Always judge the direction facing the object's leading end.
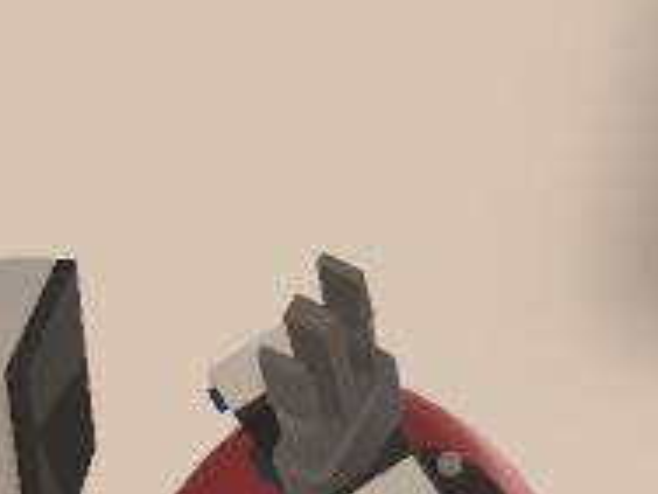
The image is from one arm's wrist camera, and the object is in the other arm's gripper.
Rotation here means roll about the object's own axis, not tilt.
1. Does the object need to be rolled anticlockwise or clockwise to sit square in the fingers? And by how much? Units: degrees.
Clockwise, 29°

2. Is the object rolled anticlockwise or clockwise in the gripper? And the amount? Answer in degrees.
Anticlockwise, 29°
